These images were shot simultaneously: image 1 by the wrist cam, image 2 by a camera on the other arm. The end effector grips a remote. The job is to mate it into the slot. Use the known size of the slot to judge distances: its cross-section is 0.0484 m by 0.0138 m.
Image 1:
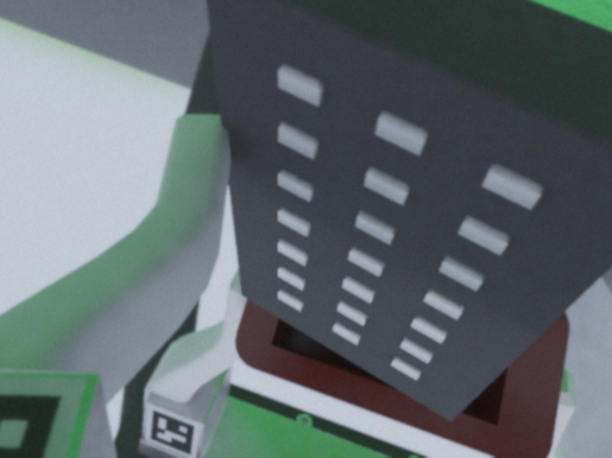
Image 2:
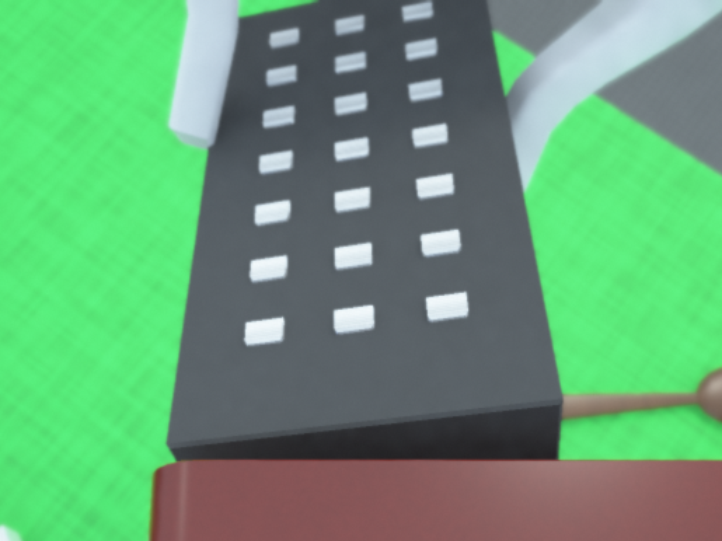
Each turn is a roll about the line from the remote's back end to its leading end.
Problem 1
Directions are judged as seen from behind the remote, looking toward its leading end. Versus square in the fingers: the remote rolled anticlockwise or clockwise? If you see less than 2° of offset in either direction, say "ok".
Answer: clockwise
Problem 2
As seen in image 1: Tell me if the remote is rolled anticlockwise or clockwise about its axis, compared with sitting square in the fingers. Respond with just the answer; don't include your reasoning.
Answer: clockwise
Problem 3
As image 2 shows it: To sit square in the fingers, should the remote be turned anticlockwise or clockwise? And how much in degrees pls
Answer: 29° clockwise
